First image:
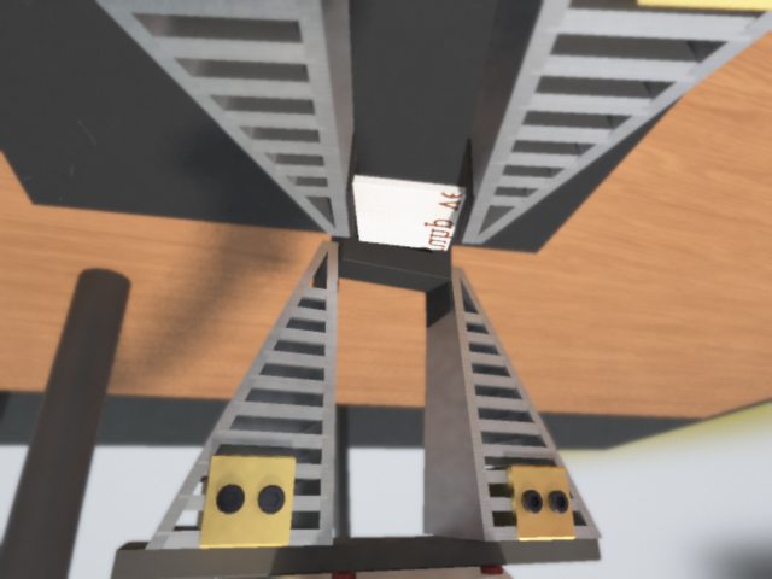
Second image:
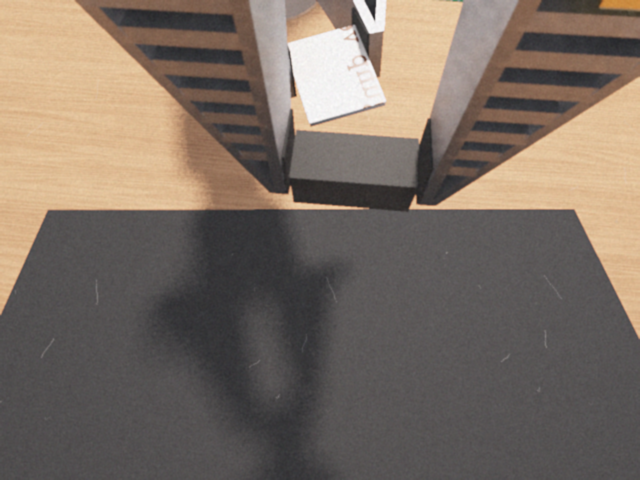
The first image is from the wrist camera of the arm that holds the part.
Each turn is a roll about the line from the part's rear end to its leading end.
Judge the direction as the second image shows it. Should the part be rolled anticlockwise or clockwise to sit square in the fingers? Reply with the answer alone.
Clockwise
